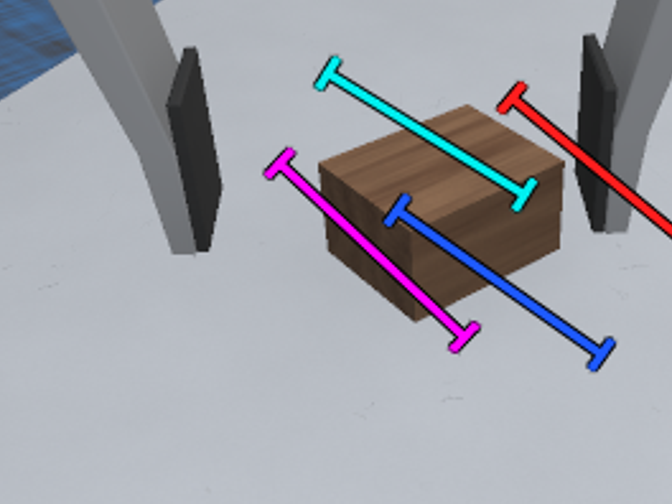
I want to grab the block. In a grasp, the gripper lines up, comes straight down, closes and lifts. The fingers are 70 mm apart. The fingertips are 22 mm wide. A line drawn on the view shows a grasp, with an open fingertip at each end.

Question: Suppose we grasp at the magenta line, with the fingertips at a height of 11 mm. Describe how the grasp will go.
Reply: It's held firmly, and lifts cleanly.
